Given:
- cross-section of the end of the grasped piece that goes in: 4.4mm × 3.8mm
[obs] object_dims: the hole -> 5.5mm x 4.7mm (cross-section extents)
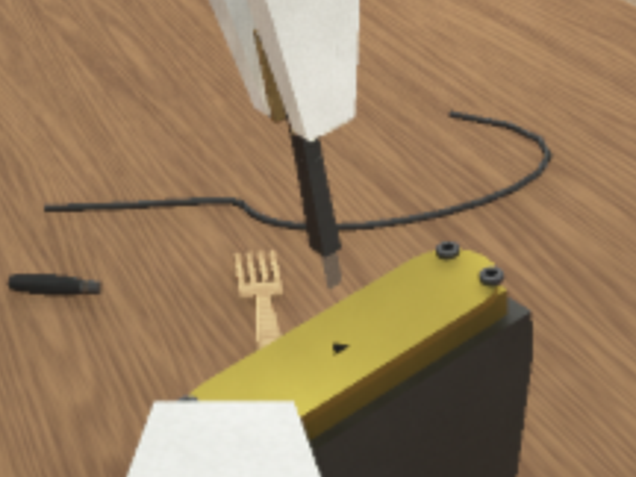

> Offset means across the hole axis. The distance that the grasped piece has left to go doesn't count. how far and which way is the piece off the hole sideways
1 mm right
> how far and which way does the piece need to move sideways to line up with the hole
1 mm left
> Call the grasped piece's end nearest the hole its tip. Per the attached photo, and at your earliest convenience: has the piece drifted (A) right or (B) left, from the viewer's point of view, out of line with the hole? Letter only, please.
A
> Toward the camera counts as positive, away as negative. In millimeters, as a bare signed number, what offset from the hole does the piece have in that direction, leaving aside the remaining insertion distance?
2
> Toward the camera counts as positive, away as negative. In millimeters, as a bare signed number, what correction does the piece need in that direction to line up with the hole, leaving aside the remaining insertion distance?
-2
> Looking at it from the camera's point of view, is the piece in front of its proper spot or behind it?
front
